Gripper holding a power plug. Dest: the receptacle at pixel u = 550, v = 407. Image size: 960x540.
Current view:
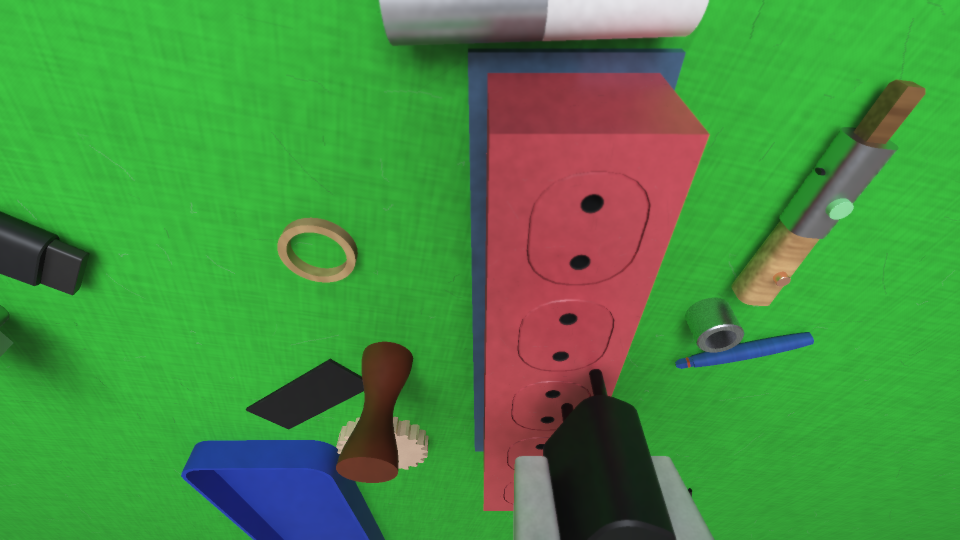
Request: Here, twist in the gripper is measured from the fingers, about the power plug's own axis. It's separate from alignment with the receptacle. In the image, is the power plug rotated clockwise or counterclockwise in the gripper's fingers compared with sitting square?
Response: clockwise

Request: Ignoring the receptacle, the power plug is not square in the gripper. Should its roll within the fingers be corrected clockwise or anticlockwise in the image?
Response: Anticlockwise

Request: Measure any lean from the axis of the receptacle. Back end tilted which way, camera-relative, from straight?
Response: Toward the camera.

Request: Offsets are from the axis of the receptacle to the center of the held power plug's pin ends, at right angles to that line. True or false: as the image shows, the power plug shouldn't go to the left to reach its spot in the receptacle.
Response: False

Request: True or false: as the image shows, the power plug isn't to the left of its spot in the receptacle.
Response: True

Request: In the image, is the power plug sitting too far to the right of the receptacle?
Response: Yes

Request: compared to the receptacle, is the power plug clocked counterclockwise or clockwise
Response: clockwise

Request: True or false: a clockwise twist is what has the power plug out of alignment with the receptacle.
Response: True

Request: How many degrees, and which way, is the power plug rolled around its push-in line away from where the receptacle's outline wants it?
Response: 24° clockwise.

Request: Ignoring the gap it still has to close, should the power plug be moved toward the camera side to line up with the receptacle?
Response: No

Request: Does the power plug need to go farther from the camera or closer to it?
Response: Farther from the camera, by 14.4 mm.

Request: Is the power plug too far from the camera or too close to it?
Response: Too close to the camera, by 14.4 mm.
